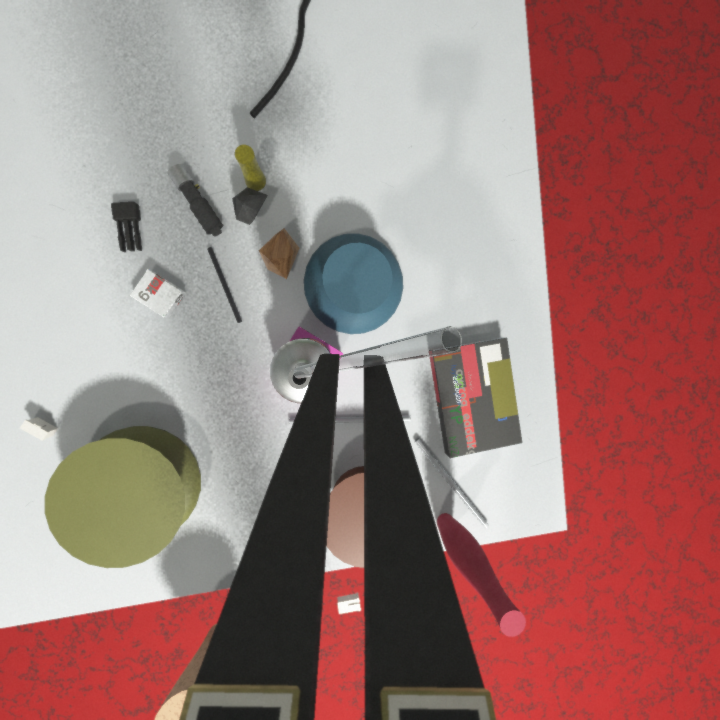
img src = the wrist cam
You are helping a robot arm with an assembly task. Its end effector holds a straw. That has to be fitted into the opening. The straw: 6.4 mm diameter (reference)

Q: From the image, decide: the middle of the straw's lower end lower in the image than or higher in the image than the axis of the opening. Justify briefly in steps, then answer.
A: Tip at (299, 372), opening at (299, 378)
Gap along the axis ≈ 8.8 mm
Pushed straight in, it lands at (300, 371)
Its miss has a component of 7.0 px toward the top of the picture
Scale that way ≈ 1.76 px/mm
Offset = 7.0 / 1.76 = 4.0 mm
Answer: Higher
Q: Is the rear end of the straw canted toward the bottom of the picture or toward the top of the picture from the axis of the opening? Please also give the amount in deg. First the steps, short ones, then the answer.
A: Tip at (299, 372)
50 mm back along its center line: (333, 365)
If it were straight, that would be at (291, 384)
The difference has a component of 18.3 px toward the top of the picture
At about 2.41 px/mm, that's 18.3 / 2.41 = 7.6 mm
Its rear end leans asin(7.6 / 50) = 9° that way, so its tip points toward the bottom of the picture
Answer: 9° up
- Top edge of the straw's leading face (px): (298, 366)
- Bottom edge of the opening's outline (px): (299, 384)
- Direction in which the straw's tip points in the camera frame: [-0.44, 0.11, 0.89]
